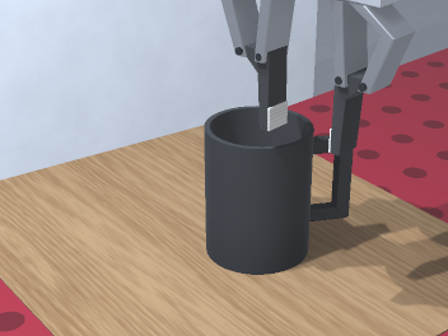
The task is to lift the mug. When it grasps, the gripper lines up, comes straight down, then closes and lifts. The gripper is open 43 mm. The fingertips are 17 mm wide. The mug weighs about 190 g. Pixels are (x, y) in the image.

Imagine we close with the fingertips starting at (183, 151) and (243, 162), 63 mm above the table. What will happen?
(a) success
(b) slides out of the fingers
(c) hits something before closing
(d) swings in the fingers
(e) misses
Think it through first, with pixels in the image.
Way in: clear.
The fingers overlap it by 27 mm from their tips.
Width at the pads: 4 mm
Once gripped, the pads press on it about 10° from head-on.
Weight: about 190 g
Center of mass: (267, 195), 38 mm horizontally from the middle of where it's gripped
The pads can hold that.
Answer: a
